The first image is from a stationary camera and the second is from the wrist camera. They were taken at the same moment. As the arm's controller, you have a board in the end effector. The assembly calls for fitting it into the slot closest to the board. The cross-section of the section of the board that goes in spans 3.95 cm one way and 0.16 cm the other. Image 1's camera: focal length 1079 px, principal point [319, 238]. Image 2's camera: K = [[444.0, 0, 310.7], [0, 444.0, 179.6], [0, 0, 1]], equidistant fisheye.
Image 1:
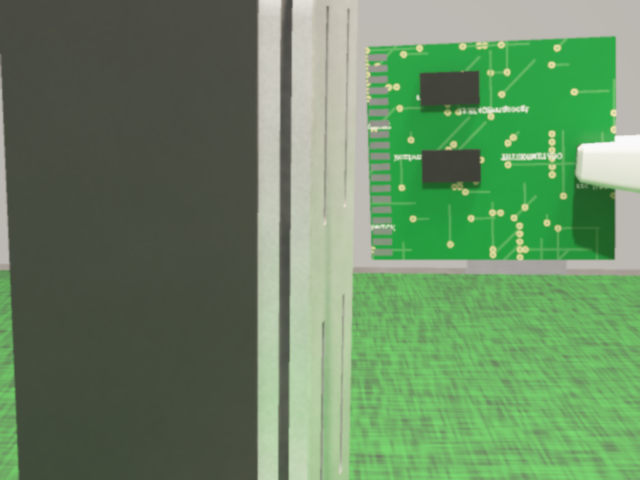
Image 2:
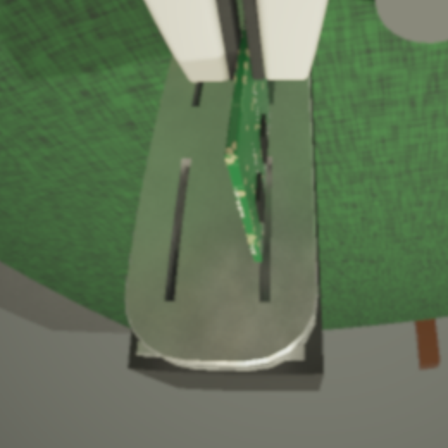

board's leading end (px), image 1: [369, 154]
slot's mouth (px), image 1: [326, 117]
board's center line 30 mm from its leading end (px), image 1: [533, 151]
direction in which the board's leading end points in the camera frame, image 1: [-0.98, 0.00, 0.21]
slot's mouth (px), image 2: [265, 223]
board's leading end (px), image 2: [262, 183]
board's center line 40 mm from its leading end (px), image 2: [246, 67]
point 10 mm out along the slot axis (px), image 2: [262, 204]
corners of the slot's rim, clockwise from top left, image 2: [262, 156], [272, 156], [270, 302], [258, 302]
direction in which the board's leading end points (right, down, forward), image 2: [-0.02, 0.48, 0.88]
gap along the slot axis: 8.1 mm
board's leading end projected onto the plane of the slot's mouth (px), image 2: [265, 200]
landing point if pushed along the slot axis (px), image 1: [326, 153]
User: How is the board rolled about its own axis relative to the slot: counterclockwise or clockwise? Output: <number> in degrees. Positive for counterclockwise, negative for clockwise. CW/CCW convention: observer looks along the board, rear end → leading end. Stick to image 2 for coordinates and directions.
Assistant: -2
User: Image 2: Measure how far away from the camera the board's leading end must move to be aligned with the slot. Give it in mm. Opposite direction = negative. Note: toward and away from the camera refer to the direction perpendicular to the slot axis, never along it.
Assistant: -6.7
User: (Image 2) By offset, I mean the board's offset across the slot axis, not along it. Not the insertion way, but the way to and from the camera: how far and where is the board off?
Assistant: 6.7 mm too far from the camera
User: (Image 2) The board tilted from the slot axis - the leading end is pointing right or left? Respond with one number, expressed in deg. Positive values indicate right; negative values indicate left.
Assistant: 0
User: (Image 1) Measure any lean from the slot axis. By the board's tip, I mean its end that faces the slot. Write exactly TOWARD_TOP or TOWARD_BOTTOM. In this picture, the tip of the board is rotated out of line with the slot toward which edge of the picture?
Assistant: TOWARD_BOTTOM
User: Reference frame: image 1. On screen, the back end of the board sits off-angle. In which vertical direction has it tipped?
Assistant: Up
